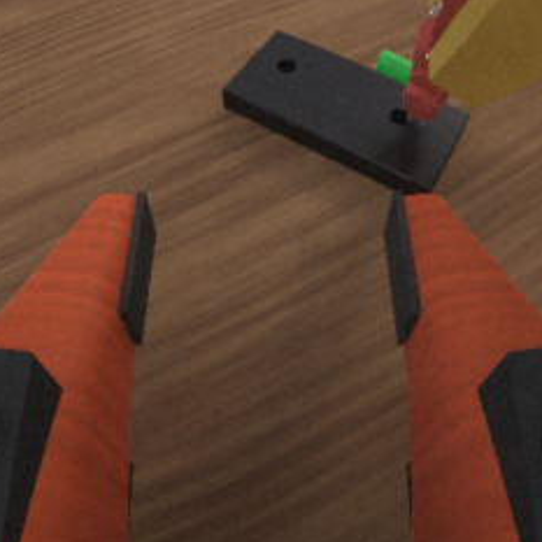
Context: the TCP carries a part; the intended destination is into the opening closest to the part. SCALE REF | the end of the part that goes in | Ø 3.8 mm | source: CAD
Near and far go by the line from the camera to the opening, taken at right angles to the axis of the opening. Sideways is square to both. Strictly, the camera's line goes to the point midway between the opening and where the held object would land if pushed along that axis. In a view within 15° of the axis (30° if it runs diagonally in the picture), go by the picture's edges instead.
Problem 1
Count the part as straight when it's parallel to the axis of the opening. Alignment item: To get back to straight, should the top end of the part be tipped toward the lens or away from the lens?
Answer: The top end should be tipped 9° away from the lens.
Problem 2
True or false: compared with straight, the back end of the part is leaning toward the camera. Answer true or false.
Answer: true
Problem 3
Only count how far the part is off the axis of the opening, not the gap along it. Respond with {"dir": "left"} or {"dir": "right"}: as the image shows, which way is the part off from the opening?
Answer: {"dir": "right"}
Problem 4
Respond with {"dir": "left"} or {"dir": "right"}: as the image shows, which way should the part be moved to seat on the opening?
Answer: {"dir": "left"}
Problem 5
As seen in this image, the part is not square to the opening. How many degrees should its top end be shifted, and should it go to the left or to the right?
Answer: 3 degrees, to the left
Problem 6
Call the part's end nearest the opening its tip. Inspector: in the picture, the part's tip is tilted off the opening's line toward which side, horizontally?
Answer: Left
